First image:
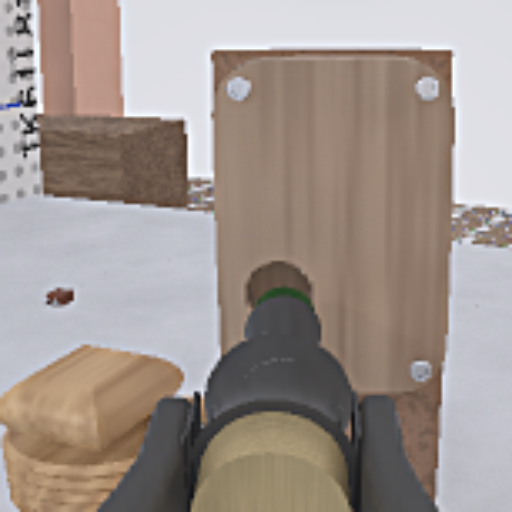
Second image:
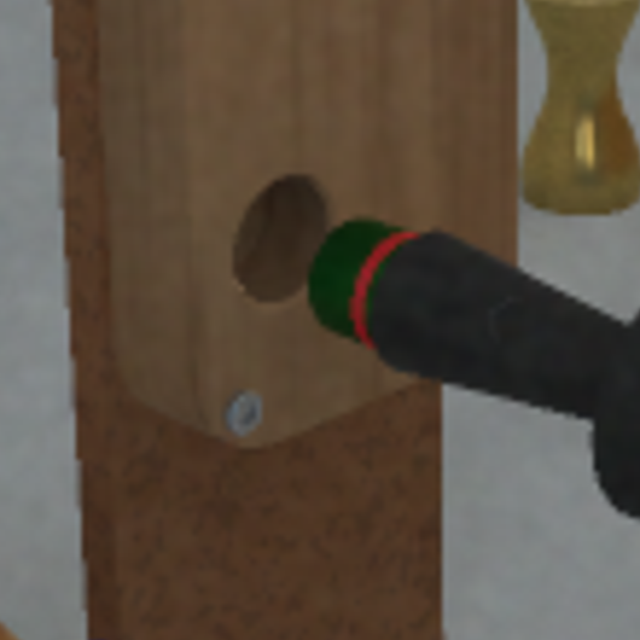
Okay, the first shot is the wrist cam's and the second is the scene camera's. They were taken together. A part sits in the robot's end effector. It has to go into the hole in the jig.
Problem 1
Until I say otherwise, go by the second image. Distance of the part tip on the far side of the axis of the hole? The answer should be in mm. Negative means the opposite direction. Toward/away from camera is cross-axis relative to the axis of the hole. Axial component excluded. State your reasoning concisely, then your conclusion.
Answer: The second image: tip at (348, 274), hole at (285, 242)
The first image: tip at (284, 315), hole at (279, 295)
Let g be the gap along the axis, d the offset away from the second image's camera, and s the offset downward in the second image
s ≈ 0.6 mm
In the second image it looks 7.1 mm out along the axis: 0.73 g + 0.68 d = 7.1
In the first image it looks 1.5 mm across the axis (right is positive): 0.92 d - 0.4 s = 1.5
Solving: g = 8.0 mm, d = 1.9 mm
=> 1.9
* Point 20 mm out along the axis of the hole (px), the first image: (275, 328)
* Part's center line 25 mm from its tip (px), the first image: (281, 362)
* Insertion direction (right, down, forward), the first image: [0.01, -0.35, 0.94]
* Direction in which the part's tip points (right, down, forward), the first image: [0.00, -0.35, 0.94]
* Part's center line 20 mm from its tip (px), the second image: (495, 329)
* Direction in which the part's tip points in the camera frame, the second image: [-0.68, -0.24, 0.69]
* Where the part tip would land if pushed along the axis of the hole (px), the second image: (295, 253)
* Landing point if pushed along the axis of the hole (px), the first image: (285, 302)
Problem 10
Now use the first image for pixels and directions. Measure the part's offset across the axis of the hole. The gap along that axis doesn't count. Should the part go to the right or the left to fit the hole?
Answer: It should go to the left.
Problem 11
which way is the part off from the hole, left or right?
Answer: right
